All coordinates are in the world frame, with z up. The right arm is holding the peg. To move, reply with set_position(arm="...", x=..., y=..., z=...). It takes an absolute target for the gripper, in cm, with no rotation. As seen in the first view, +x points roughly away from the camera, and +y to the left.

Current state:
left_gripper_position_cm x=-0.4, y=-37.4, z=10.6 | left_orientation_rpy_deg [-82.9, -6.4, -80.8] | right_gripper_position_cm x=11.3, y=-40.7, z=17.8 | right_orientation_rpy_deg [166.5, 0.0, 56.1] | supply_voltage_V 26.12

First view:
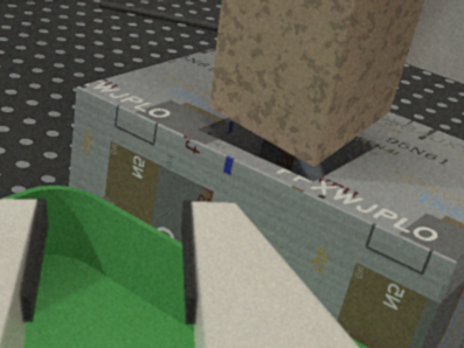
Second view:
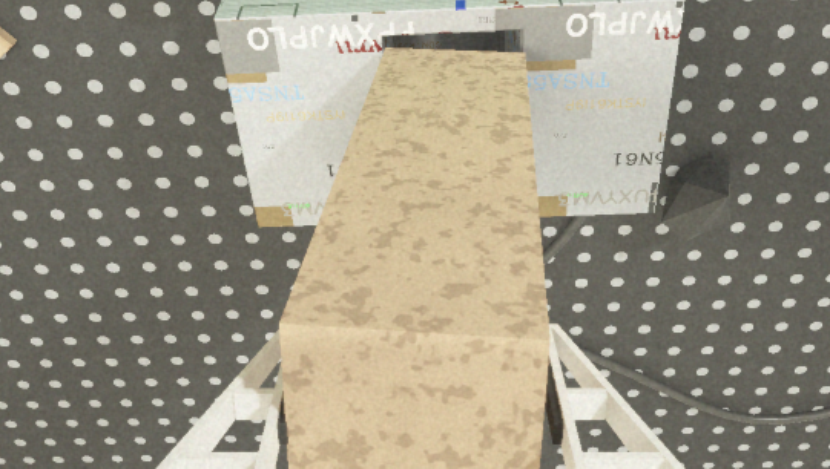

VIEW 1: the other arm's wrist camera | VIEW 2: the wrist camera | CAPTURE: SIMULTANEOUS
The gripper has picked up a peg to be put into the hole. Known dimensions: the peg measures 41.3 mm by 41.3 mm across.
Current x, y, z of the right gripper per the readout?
x=11.3, y=-40.7, z=17.8
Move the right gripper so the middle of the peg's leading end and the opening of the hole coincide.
set_position(arm="right", x=11.2, y=-40.6, z=16.9)
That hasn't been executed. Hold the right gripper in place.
set_position(arm="right", x=11.3, y=-40.7, z=17.8)
